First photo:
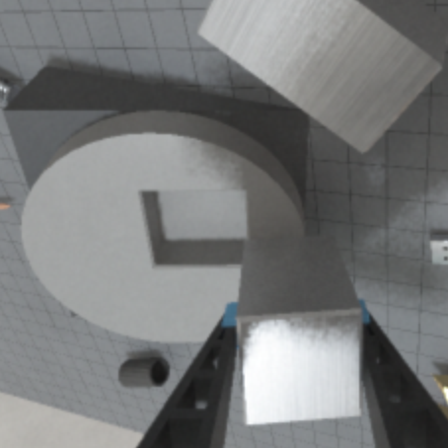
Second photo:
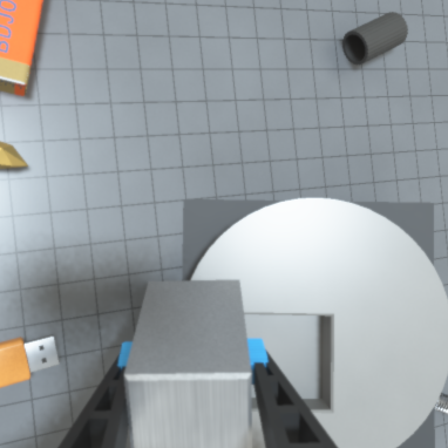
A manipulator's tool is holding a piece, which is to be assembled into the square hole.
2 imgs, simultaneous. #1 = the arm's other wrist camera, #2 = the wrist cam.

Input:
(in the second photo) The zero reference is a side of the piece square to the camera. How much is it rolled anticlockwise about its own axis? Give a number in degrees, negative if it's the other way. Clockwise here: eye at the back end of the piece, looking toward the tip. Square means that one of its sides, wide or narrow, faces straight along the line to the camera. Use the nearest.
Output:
+5
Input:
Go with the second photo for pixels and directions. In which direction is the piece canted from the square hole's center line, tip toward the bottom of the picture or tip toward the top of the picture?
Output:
up
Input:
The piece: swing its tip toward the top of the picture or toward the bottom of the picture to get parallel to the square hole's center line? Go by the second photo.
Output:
down
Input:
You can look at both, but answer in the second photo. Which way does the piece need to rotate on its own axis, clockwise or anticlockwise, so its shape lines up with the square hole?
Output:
clockwise
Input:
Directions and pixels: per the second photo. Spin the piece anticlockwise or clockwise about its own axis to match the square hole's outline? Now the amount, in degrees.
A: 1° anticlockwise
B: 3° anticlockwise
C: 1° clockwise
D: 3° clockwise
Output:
D
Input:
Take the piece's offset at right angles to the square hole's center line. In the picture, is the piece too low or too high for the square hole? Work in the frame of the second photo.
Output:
It's too high in the picture.
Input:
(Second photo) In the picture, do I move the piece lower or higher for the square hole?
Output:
Move it lower in the picture.
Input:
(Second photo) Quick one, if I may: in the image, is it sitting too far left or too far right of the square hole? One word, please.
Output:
left
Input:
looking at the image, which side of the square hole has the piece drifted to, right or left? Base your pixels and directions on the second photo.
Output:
left
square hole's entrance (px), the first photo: [197, 231]
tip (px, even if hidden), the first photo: [290, 277]
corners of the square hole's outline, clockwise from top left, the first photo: [140, 192], [245, 191], [248, 266], [154, 267]
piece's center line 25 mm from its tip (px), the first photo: [294, 306]
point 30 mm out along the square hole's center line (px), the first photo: [187, 286]
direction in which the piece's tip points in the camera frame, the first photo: [-0.06, -0.24, 0.97]
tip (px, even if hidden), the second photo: [195, 319]
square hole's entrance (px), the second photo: [284, 362]
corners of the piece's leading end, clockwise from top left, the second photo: [152, 282], [236, 280], [237, 354], [157, 355]
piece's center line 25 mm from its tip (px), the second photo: [193, 353]
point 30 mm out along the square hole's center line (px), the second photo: [297, 382]
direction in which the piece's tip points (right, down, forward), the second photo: [0.03, -0.31, 0.95]
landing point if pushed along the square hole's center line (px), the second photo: [195, 316]
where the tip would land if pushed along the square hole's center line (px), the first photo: [290, 263]
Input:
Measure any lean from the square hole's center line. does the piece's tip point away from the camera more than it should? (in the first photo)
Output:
yes
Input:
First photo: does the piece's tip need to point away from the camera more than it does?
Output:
no
